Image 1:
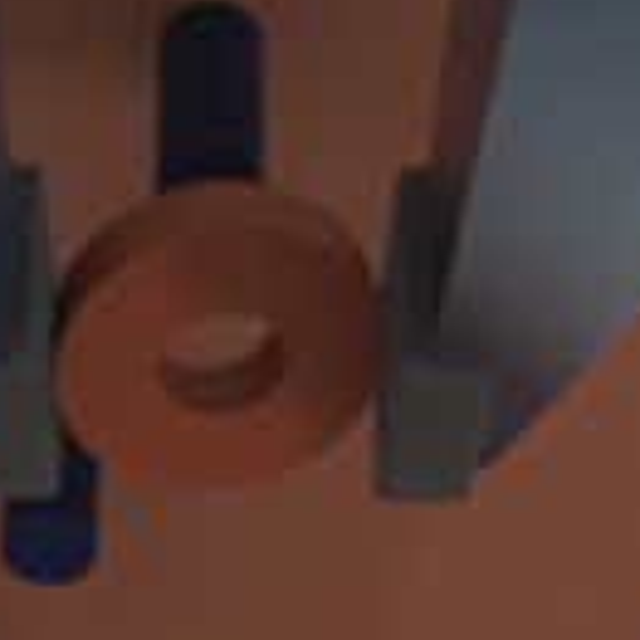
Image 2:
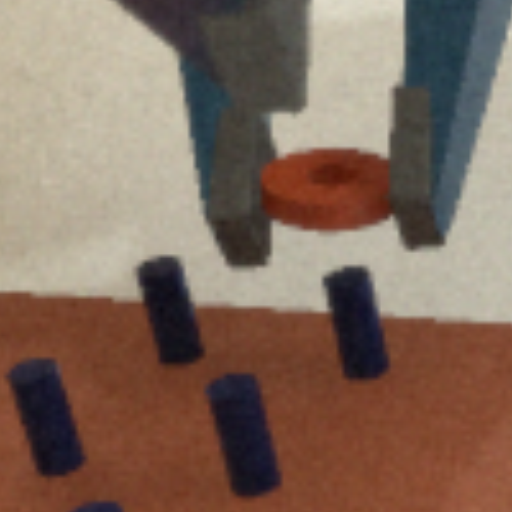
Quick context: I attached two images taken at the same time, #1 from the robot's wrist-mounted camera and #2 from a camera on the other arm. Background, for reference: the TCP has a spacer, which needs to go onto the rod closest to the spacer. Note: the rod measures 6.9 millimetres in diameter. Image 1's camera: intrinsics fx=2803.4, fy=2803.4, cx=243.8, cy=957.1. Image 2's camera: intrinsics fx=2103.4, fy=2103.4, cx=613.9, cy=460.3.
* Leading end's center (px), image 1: [211, 316]
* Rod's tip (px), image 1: [209, 194]
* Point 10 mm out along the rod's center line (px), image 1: [207, 301]
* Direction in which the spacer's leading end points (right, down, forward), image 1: [-0.16, -0.79, 0.60]
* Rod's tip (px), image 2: [346, 276]
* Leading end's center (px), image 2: [332, 203]
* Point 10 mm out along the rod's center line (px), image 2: [332, 211]
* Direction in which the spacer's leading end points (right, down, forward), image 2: [-0.03, 0.86, 0.51]
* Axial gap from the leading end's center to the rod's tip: 11.2 mm
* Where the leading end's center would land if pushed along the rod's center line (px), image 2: [348, 276]
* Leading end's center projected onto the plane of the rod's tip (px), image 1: [213, 195]
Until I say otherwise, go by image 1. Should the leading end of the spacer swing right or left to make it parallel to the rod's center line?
Right
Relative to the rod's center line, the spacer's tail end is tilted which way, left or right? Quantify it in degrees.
Right, 9°
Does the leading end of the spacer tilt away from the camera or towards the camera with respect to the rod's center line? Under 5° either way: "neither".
neither
